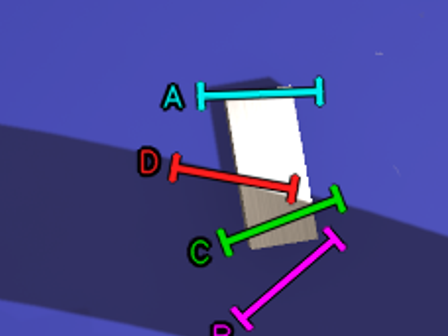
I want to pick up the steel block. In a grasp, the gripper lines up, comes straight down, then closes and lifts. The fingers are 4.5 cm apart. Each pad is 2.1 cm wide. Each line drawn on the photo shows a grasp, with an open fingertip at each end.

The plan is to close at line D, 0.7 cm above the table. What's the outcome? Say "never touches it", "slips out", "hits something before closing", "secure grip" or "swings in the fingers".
hits something before closing
